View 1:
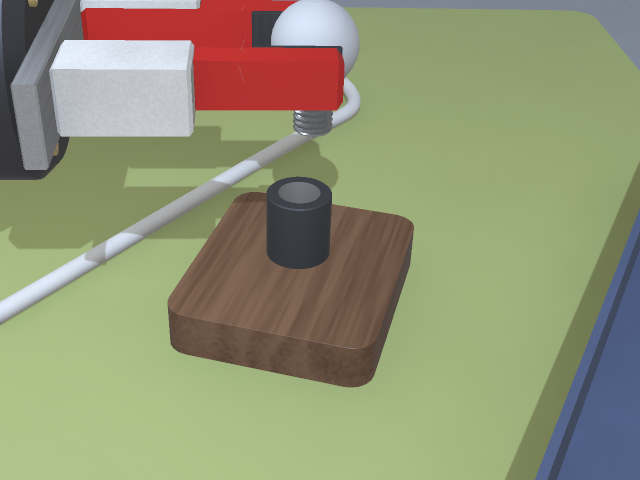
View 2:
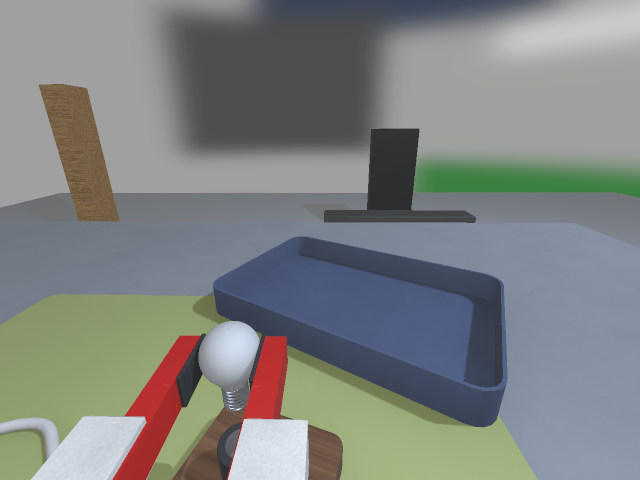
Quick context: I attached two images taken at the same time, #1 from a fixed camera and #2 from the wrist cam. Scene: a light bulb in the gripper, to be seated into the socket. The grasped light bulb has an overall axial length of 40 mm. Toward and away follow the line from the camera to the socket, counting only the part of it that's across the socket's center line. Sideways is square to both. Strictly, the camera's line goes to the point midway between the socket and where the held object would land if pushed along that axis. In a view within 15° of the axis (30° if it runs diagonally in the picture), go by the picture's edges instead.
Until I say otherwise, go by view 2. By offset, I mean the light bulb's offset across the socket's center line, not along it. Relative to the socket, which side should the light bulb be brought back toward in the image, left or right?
Left
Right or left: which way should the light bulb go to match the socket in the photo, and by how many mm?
Left, 1.3 mm
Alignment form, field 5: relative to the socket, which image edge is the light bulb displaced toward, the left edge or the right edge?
Right edge
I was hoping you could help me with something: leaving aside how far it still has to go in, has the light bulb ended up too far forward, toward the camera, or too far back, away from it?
back
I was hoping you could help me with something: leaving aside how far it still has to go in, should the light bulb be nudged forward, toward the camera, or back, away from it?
forward
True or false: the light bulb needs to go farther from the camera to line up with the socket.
False
